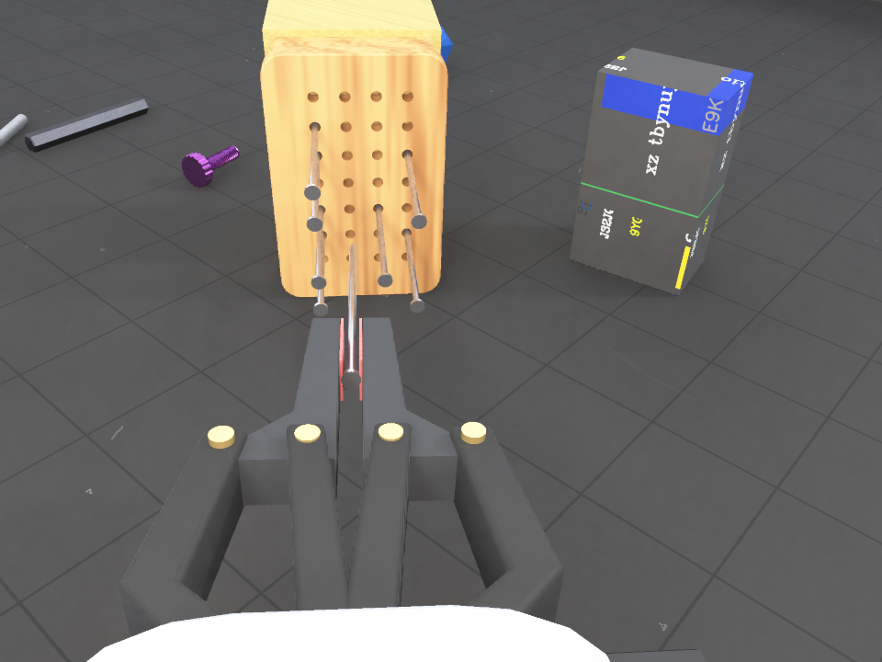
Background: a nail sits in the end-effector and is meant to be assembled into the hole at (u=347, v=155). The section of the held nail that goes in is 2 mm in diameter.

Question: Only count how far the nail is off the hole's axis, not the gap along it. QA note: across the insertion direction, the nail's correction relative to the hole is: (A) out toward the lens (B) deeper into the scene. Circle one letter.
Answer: A
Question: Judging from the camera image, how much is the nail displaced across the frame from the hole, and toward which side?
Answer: 1 mm toward the right
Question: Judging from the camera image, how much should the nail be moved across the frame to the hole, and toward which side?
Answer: 1 mm toward the left
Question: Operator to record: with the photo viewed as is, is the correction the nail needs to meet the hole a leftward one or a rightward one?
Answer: Leftward
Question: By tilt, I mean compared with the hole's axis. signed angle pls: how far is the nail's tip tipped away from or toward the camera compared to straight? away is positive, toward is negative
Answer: +5°
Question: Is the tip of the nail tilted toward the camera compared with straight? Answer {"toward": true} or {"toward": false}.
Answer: {"toward": false}
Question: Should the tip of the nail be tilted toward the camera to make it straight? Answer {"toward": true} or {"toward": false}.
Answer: {"toward": true}
